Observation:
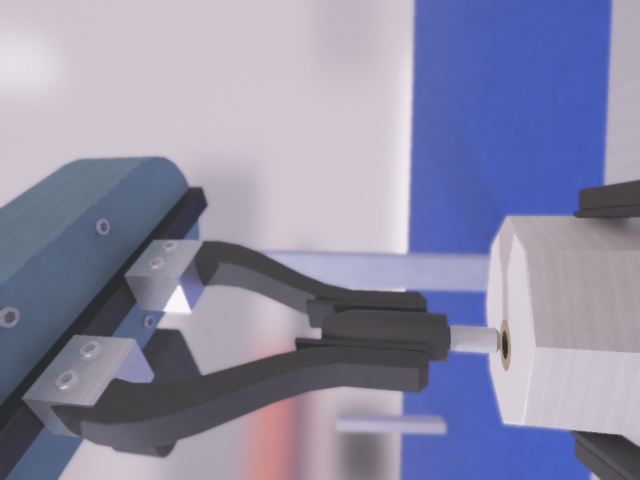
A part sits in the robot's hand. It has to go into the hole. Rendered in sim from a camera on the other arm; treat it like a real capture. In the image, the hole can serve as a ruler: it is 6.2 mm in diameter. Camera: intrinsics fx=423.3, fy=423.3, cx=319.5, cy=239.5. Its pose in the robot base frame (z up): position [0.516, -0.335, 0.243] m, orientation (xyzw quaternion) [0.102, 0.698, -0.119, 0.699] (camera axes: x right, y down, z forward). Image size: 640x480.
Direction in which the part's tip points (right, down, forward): [0.98, 0.01, -0.21]
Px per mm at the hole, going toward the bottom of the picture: 4.7
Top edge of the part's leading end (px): [498, 331]
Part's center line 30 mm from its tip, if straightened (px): [360, 332]
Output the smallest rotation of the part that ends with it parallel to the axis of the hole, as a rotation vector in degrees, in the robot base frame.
[0, 0, 0]
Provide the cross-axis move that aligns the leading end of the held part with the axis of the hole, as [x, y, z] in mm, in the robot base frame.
[1.0, 0.7, -0.2]
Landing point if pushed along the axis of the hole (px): [505, 341]
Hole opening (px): [505, 344]
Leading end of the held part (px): [498, 340]
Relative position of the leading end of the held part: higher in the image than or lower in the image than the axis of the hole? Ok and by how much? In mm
Higher, 0.8 mm
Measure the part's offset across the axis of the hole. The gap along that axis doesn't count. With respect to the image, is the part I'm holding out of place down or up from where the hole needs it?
up
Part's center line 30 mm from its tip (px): [360, 332]
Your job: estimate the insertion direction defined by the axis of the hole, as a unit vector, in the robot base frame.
[-0.20, 0.05, -0.98]
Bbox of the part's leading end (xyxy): [497, 331, 500, 349]
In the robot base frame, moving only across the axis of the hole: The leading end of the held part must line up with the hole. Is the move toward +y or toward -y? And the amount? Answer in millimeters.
+y, 0.7 mm
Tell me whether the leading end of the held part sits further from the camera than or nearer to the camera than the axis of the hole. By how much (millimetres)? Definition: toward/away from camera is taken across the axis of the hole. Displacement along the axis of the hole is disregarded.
Nearer, 0.9 mm
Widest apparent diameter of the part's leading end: 18 px
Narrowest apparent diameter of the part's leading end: 4 px
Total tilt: 0 deg
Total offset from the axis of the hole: 1.2 mm
